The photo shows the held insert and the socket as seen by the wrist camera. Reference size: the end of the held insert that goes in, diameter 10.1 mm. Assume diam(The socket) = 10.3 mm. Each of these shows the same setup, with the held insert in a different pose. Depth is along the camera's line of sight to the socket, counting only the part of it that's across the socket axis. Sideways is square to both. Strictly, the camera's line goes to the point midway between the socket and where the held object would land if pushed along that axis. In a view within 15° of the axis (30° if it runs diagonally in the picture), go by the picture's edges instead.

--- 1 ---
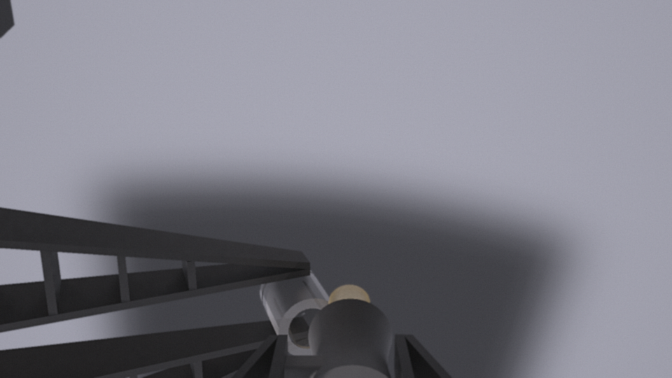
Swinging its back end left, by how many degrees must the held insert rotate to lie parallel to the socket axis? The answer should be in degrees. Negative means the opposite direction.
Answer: -15
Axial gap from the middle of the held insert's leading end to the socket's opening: 2.3 mm

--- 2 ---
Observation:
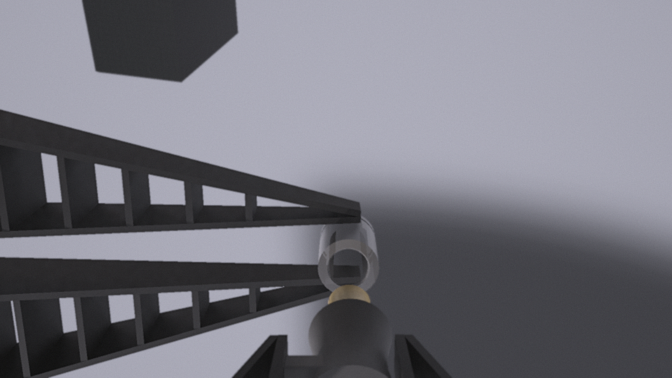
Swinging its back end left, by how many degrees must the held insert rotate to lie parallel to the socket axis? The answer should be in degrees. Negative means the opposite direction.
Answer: 0
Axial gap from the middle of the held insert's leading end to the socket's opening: 14.5 mm

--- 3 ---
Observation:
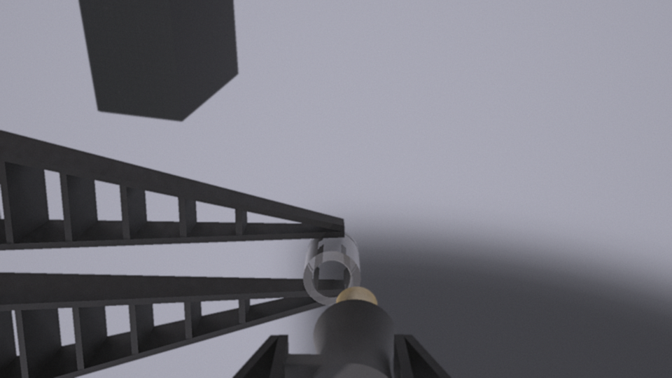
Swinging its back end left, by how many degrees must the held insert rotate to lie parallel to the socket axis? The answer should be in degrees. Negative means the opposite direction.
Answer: -2
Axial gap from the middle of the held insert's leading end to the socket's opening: 24.2 mm

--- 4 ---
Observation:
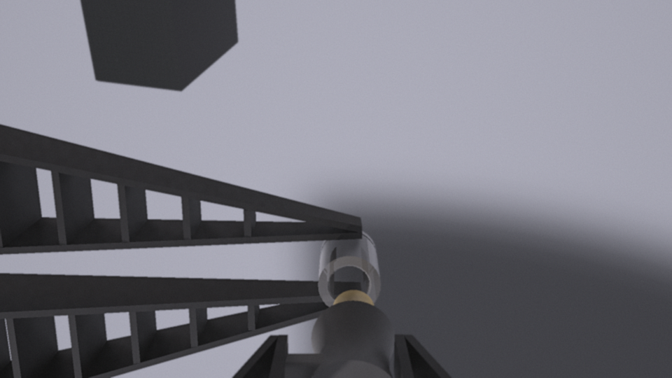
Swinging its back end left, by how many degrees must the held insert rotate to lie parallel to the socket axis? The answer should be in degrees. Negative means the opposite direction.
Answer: -1
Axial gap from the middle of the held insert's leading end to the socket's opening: 9.6 mm

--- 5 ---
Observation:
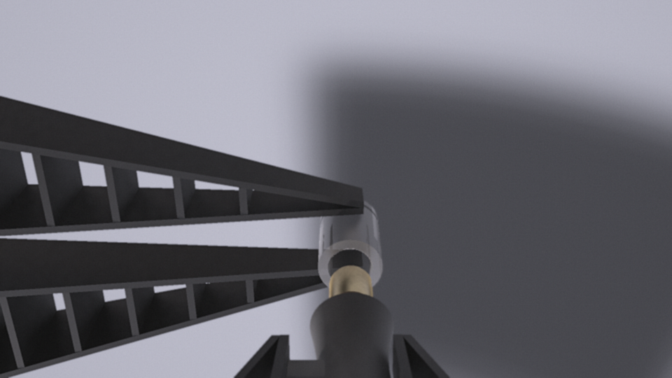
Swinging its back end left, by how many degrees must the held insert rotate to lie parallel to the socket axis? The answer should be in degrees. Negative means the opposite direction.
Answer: 0
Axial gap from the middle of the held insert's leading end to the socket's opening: 5.5 mm

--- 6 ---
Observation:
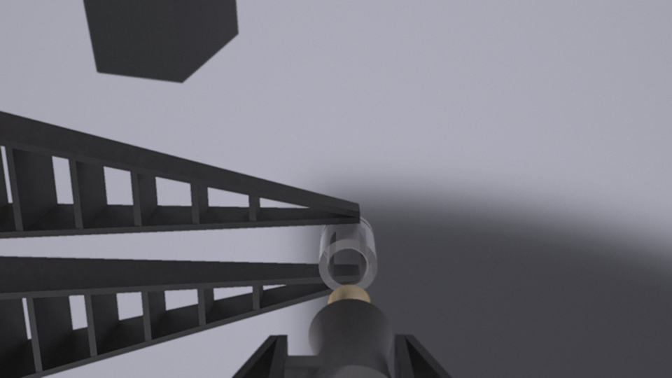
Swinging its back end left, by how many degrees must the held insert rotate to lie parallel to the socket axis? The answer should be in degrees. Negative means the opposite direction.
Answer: 0
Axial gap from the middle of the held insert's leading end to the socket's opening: 21.8 mm

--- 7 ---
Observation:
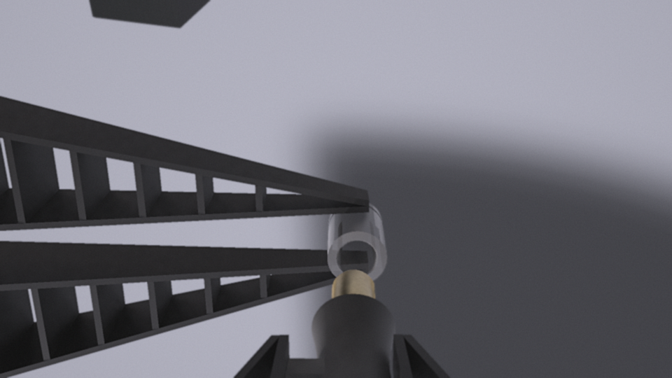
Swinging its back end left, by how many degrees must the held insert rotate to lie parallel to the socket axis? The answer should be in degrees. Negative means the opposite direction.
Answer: -1
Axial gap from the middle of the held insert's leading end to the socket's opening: 19.3 mm

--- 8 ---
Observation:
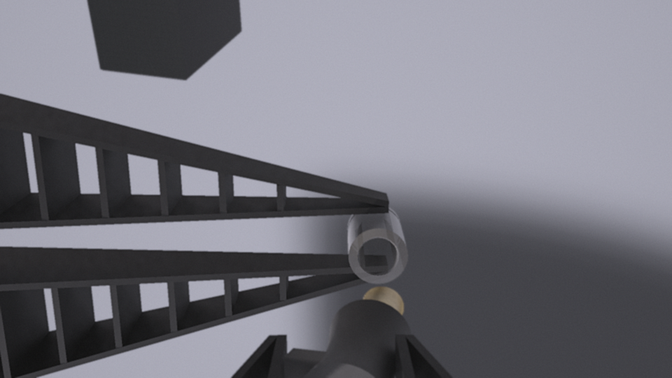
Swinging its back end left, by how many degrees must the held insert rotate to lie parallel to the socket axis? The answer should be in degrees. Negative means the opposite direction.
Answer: -13
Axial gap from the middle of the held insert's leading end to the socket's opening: 21.0 mm
